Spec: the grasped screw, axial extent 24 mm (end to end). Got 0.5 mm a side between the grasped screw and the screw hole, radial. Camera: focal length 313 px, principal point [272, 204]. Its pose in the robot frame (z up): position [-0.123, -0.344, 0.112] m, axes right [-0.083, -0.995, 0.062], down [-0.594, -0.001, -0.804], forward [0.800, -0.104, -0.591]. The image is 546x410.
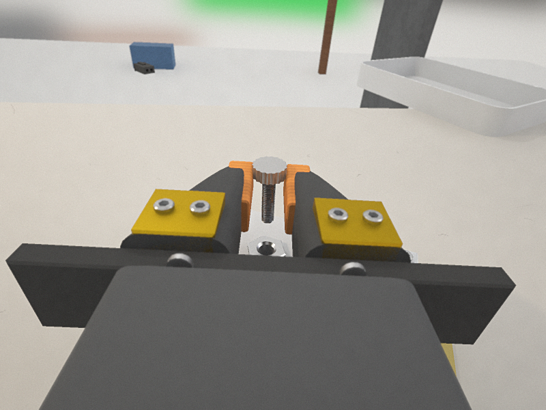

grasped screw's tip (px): [267, 219]
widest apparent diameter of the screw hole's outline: 15 px
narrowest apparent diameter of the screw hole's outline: 11 px
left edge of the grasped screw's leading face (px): [261, 219]
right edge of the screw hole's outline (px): [274, 248]
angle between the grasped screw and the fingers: 88°
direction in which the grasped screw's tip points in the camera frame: [-0.04, 0.80, 0.60]
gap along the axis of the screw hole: 8.0 mm
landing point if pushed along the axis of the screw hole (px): [266, 235]
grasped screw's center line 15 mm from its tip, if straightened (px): [269, 187]

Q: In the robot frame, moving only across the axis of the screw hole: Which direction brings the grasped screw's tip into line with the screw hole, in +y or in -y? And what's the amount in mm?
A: 0.5 mm +y

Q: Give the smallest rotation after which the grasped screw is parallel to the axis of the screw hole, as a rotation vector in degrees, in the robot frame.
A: [1, 0, 0]

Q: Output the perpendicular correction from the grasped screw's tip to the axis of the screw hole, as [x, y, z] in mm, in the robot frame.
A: [-7.3, 0.5, 0.0]

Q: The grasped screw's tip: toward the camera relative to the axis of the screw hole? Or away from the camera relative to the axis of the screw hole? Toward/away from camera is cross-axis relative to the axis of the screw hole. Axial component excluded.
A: away

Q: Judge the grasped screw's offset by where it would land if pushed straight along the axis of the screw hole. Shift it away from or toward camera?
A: Toward
